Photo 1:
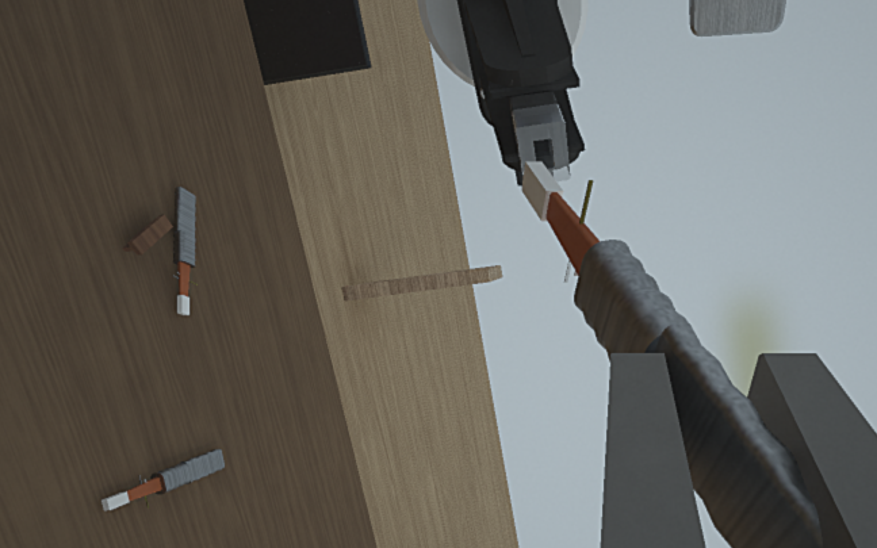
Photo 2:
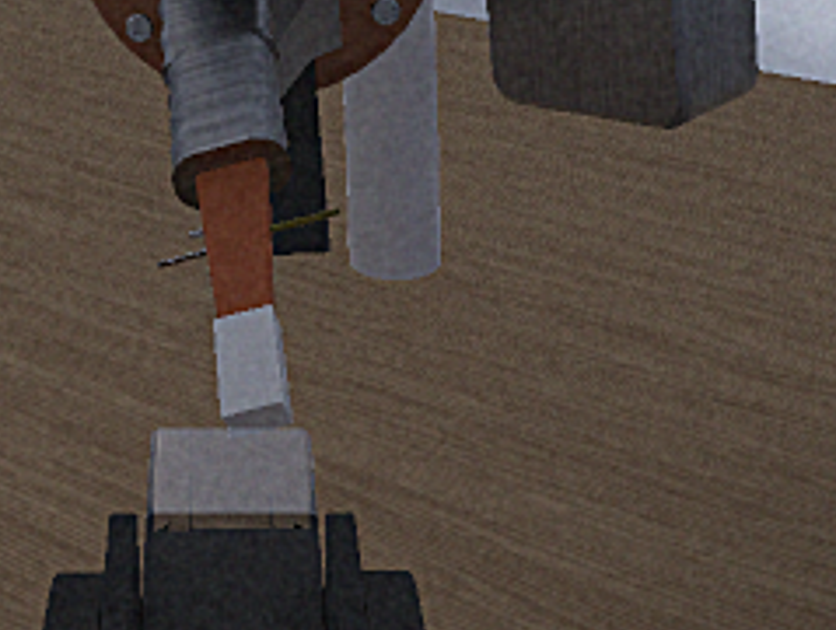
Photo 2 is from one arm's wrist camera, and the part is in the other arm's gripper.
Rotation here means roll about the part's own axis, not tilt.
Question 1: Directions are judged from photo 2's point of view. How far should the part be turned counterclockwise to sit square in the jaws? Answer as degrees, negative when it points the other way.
-12.8

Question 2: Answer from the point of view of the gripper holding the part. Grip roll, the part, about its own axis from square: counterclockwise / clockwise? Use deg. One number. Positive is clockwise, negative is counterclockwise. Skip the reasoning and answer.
12.8

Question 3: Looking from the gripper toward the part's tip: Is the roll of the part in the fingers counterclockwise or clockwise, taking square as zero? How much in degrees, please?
clockwise, 12.8 degrees
